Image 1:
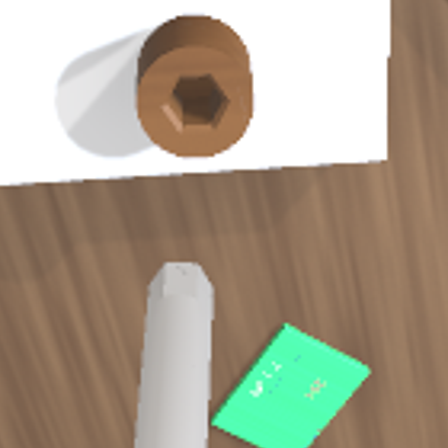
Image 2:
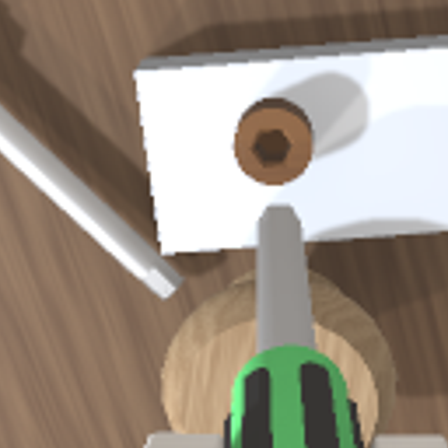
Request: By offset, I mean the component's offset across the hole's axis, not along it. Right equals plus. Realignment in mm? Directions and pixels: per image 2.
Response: -3.1 mm

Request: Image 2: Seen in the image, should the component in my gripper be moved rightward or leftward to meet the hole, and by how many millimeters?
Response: Leftward, 3.1 mm

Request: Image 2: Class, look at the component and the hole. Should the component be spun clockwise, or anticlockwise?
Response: anticlockwise

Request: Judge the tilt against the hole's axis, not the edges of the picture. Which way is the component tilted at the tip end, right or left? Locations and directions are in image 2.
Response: Left

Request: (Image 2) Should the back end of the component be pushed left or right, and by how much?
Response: Left, 3°

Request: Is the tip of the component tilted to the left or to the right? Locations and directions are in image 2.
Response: The tip is tilted to the left.
